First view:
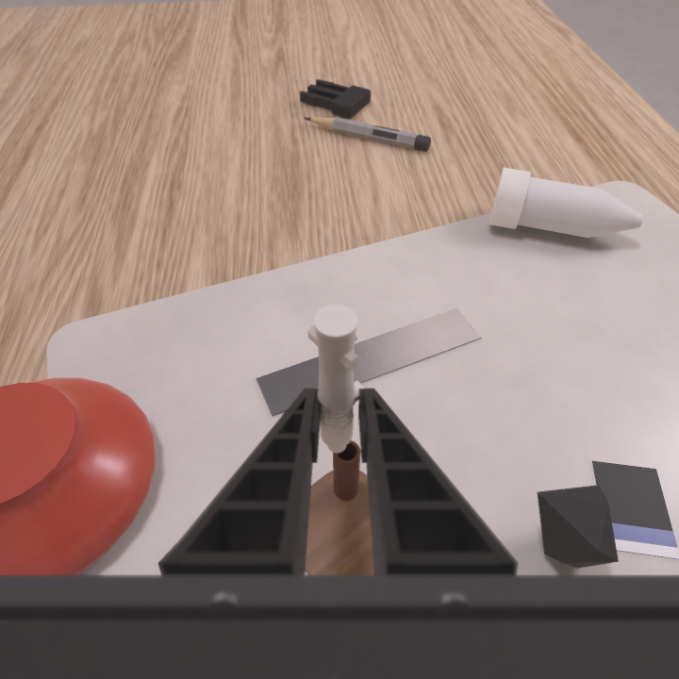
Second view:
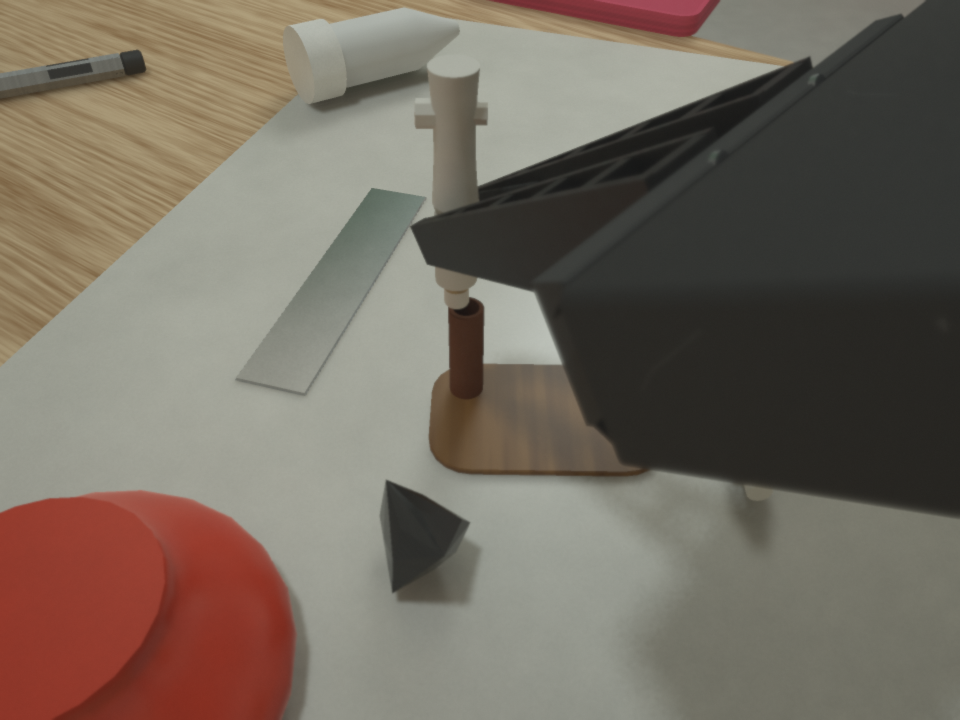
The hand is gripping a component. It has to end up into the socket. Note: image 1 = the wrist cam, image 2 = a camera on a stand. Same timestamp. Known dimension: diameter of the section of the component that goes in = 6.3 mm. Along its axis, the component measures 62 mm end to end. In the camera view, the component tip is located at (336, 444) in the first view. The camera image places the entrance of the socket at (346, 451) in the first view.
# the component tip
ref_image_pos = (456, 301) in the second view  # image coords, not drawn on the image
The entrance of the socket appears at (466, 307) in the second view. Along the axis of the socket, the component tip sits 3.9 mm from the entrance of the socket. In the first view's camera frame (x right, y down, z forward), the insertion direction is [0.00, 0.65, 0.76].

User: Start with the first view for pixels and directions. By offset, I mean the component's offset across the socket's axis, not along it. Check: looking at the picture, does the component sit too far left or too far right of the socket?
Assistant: Too far left
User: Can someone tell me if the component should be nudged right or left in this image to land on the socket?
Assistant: It should be nudged right.
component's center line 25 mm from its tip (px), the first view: (336, 403)
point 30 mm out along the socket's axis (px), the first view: (347, 402)
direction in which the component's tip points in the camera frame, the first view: [0.00, 0.65, 0.76]
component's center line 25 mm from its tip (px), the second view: (455, 219)
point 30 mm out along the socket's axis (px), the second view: (465, 209)
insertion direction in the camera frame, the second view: [-0.01, 0.73, 0.69]
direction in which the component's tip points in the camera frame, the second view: [-0.01, 0.73, 0.69]
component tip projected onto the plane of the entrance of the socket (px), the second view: (456, 313)
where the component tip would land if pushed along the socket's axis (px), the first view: (336, 450)
